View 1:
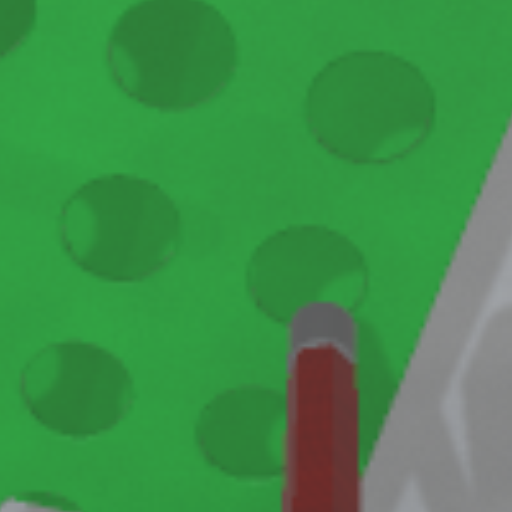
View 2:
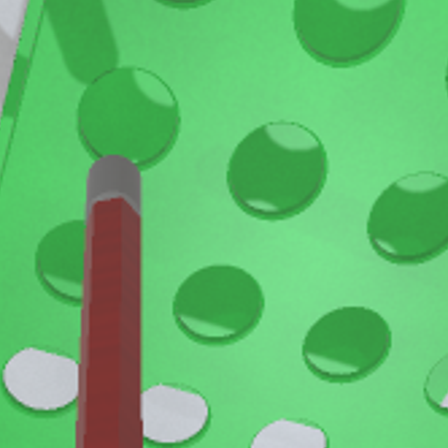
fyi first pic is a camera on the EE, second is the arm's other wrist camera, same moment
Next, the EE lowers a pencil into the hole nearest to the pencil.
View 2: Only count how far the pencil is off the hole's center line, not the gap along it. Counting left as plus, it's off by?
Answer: 2.1 mm

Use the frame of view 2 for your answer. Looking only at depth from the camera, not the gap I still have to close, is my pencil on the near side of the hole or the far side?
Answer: It's on the far side.
